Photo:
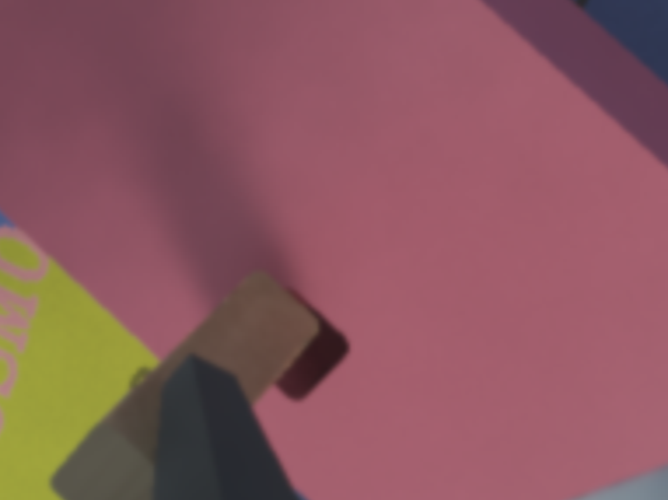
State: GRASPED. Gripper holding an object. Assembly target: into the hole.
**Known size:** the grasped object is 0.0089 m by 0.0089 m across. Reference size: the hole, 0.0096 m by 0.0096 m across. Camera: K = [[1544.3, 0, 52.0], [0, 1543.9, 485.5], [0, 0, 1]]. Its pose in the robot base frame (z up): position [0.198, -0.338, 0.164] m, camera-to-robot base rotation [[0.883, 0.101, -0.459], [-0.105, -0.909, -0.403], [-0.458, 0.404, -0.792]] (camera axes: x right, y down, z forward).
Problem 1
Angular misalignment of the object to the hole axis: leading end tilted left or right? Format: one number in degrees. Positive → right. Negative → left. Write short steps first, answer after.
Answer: Leading end at (264, 324)
30 mm back along its center line: (152, 444)
If it were straight, that would be at (143, 435)
The difference has a component of 9.1 px right
At about 10.78 px/mm, that's 9.1 / 10.78 = 0.8 mm
Its rear end leans asin(0.8 / 30) = 2° that way, so its leading end points left
=> -2

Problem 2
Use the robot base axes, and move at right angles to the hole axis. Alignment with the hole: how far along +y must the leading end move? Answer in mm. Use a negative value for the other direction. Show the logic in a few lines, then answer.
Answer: Move right ≈ 3.0 mm, along [0.99, -0.12, 0.00]
Move down in the image ≈ 1.8 mm, along [-0.12, -0.99, 0.00]
y: 3.0 × -0.12 + 1.8 × -0.99 = -2.1 mm
=> -2.1

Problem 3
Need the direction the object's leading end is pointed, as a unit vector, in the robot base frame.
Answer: [-0.03, 0.03, -1.00]

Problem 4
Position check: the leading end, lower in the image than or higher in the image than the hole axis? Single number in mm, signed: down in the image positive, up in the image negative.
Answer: -1.8

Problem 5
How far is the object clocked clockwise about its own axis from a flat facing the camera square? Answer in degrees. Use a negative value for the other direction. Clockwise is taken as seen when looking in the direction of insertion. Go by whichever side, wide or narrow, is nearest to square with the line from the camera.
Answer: -1

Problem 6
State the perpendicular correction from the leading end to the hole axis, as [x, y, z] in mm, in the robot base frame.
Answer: [2.7, -2.1, 0.0]

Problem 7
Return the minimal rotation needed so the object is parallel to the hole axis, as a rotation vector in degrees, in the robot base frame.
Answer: [-2, -1, 0]
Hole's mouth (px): (291, 345)
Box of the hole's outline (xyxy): [229, 281, 356, 407]
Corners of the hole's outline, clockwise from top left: (285, 281), (356, 346), (297, 407), (229, 344)
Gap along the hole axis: 0.3 mm
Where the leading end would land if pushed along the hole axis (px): (265, 323)
